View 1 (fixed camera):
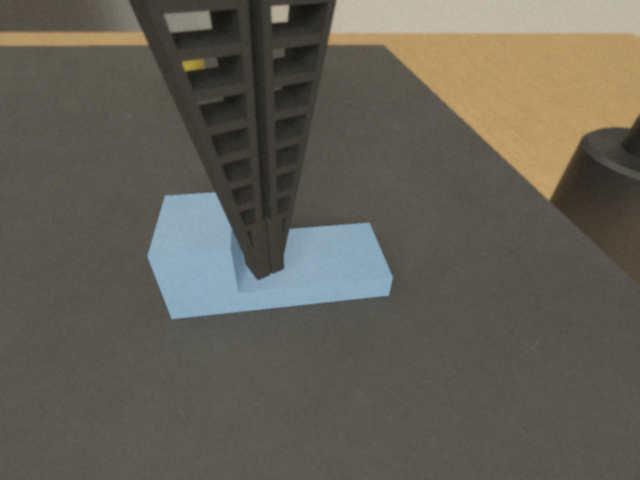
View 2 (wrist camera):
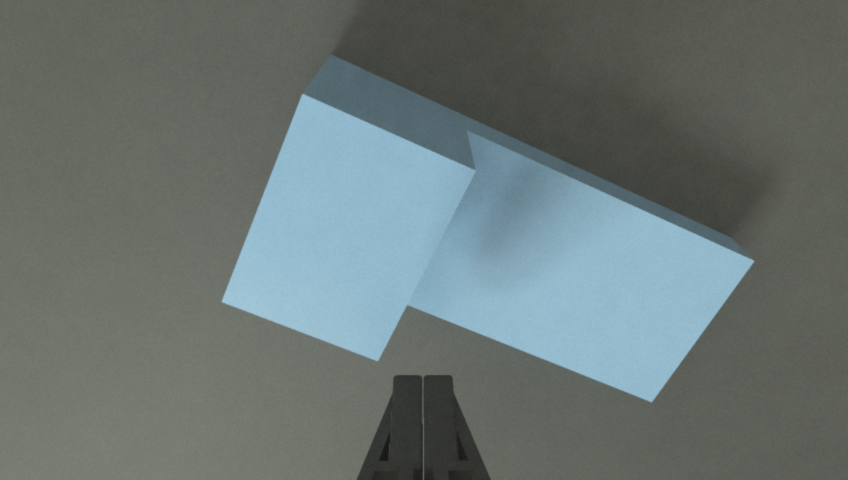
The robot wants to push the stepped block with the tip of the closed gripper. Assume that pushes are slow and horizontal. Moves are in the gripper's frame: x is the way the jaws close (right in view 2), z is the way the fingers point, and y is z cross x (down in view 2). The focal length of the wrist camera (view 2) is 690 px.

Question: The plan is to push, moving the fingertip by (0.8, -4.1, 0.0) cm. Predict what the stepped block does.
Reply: It slides along with almost no turn.

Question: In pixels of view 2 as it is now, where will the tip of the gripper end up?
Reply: (470, 195)

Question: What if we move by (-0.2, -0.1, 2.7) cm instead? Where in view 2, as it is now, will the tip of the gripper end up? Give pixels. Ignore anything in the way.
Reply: (412, 321)

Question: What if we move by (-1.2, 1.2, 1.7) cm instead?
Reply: (368, 394)

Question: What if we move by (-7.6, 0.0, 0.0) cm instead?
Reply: (29, 399)

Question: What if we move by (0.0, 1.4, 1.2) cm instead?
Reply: (423, 416)
